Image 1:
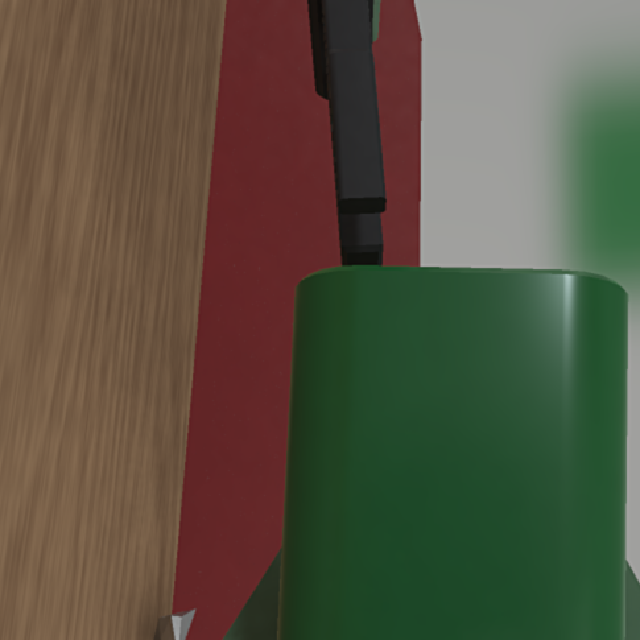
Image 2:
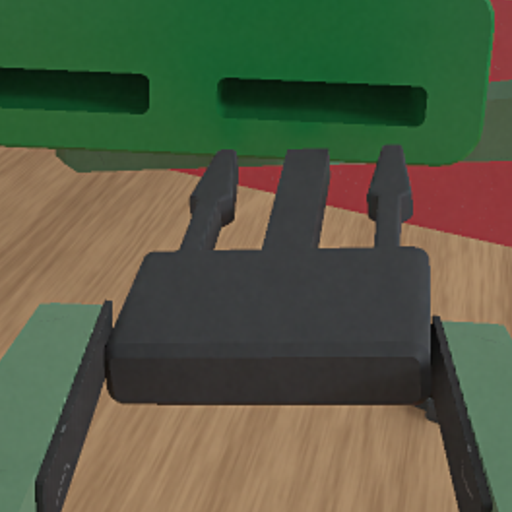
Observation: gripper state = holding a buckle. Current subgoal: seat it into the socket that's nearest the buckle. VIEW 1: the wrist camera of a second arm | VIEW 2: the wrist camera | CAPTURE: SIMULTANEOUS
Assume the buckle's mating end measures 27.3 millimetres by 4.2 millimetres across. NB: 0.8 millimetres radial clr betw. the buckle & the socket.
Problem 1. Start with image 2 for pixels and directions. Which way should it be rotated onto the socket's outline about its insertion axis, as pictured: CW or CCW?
CW
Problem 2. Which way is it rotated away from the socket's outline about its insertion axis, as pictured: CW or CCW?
CCW
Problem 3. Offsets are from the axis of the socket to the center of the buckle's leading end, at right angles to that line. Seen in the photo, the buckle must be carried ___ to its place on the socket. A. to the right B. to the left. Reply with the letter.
A
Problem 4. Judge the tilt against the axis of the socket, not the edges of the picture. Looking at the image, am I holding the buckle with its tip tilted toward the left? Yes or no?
No
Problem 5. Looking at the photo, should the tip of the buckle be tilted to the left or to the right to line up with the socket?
To the left.
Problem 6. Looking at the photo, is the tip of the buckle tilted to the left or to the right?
To the right.
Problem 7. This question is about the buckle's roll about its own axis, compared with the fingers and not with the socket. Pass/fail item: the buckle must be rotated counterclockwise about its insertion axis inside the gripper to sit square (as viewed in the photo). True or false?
False
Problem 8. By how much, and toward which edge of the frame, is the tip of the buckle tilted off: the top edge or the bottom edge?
7° toward the top edge
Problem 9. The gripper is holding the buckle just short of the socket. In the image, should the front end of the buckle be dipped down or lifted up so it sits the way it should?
down
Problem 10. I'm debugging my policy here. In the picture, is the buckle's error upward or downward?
Downward
